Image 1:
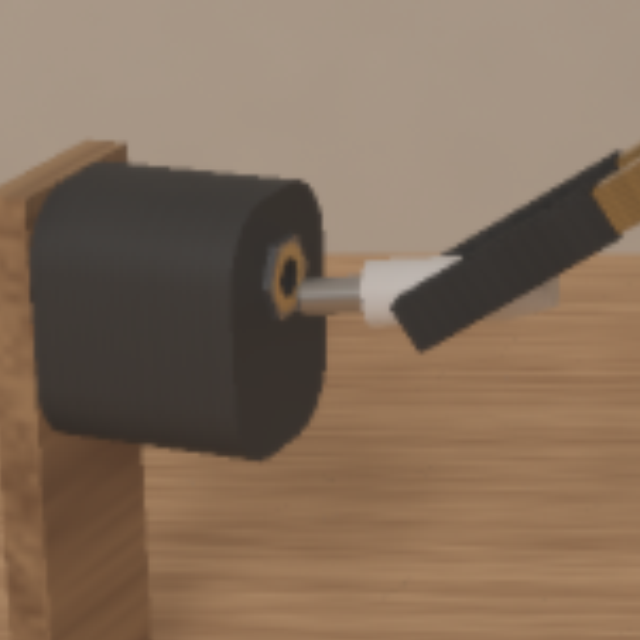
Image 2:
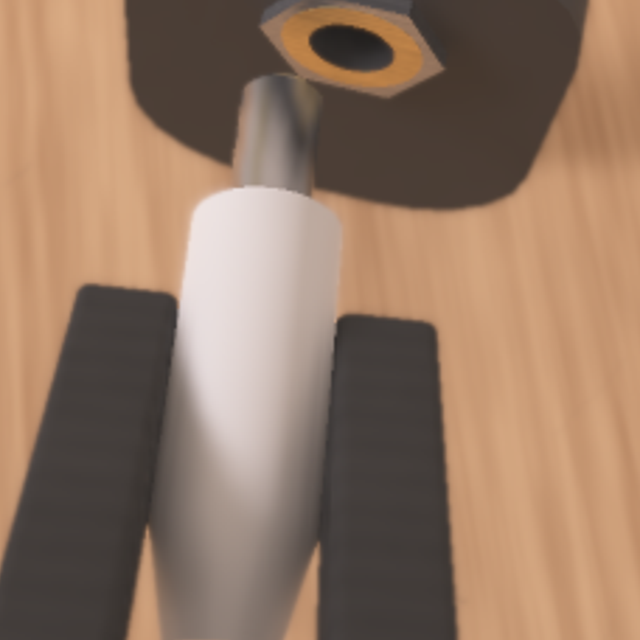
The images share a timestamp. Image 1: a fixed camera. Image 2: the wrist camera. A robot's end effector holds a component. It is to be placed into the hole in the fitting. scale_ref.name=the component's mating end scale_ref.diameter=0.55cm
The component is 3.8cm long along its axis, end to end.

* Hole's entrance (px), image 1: x=288, y=277
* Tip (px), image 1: x=299, y=297
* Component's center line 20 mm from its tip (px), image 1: x=430, y=291
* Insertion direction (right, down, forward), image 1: [-0.87, -0.10, 0.48]
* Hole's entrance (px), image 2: x=351, y=48
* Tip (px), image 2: x=283, y=89
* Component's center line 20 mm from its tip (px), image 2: x=253, y=354
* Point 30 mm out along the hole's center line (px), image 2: x=246, y=469
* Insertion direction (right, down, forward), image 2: [0.22, -0.85, 0.48]
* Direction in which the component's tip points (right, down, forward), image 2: [0.08, -0.81, 0.58]
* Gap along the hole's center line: 3.6 mm
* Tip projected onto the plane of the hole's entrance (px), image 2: x=294, y=46
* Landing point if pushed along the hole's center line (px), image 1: x=277, y=294

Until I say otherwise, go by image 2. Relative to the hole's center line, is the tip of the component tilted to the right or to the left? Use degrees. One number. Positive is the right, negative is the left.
-7

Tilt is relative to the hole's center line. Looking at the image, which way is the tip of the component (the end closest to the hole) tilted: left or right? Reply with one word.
left

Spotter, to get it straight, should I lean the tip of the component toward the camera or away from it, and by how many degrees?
Toward the camera, 7°

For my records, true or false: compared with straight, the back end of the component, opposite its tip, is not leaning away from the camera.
True

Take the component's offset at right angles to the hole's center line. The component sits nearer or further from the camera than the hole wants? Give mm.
Further, 1.7 mm.

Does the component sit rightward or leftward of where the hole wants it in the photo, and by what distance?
Leftward, 3.9 mm

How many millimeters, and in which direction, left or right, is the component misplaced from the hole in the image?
3.9 mm, left

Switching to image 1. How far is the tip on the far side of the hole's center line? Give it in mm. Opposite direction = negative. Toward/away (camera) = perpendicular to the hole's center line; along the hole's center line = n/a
-3.2
